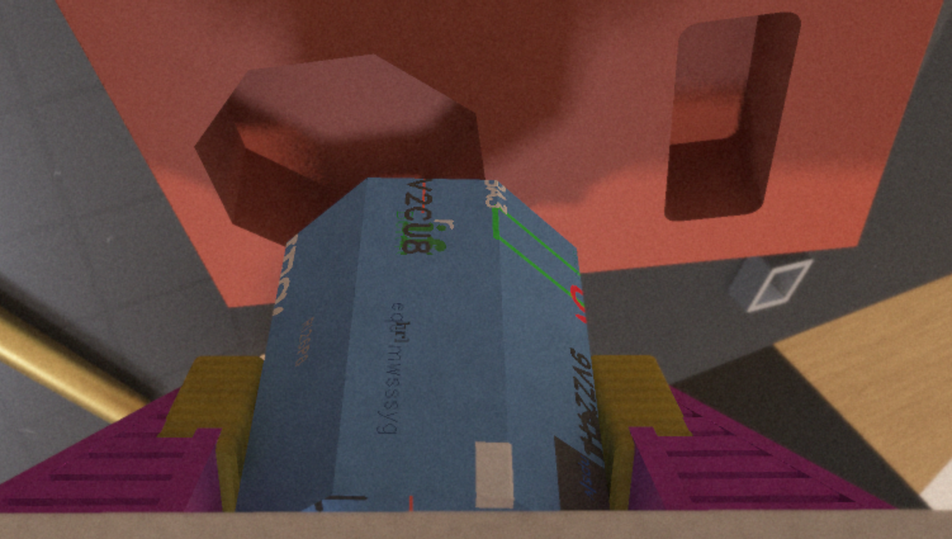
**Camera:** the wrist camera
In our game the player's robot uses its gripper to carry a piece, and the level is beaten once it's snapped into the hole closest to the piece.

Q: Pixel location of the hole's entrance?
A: (345,172)

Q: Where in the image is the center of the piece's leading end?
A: (431,287)

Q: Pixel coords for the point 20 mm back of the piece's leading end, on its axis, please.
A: (427,411)

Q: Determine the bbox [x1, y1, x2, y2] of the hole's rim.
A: [201, 56, 486, 262]

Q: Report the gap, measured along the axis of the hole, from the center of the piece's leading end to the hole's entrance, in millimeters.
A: 22.2

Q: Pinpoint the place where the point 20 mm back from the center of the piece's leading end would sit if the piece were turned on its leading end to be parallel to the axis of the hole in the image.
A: (432,421)

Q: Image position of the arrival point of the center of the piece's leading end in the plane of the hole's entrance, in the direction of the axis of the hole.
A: (430,166)

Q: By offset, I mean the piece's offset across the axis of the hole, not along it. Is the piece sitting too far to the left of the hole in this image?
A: No

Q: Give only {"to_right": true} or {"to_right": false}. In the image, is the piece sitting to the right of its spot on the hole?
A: {"to_right": true}

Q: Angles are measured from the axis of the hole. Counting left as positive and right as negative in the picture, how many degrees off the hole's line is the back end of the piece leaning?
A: 2°

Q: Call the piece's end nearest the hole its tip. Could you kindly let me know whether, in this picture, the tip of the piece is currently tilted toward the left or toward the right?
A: The tip is tilted toward the right.

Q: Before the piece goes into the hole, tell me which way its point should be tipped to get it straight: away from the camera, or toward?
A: Toward

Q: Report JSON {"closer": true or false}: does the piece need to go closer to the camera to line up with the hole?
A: {"closer": false}

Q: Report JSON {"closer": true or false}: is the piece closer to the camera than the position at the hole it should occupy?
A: {"closer": true}
